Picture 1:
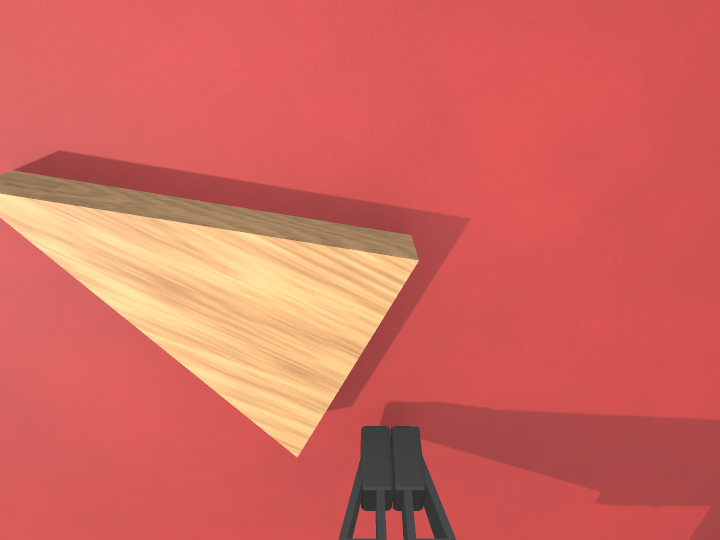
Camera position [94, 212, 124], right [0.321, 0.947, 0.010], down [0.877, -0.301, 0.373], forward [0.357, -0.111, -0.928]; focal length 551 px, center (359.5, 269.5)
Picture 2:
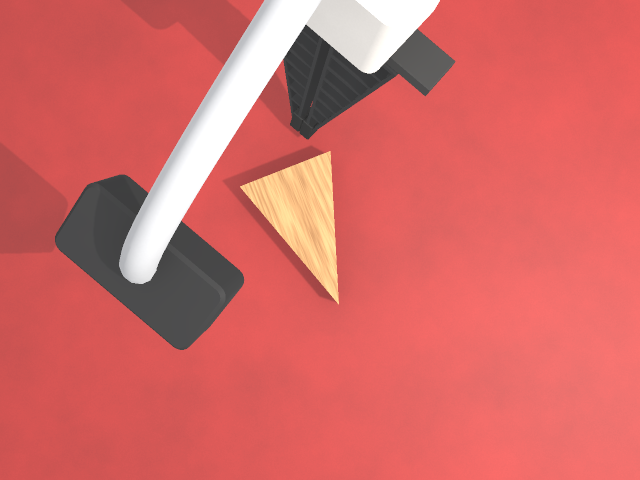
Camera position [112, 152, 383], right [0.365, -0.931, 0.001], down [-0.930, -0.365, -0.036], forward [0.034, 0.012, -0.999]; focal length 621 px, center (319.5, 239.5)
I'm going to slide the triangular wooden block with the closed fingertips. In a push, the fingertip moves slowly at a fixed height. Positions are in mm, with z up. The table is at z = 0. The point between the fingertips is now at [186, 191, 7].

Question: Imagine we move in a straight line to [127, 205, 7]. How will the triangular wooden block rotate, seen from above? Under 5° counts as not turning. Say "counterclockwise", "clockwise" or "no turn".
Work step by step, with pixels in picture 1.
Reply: The push goes from [389, 437] to [368, 213].
In picture 1, it goes mostly up.
The center of mass is at [242, 296].
The push's line passes right of the center of mass.
Pushing up, right of the center of mass, turns it counterclockwise.
Answer: counterclockwise
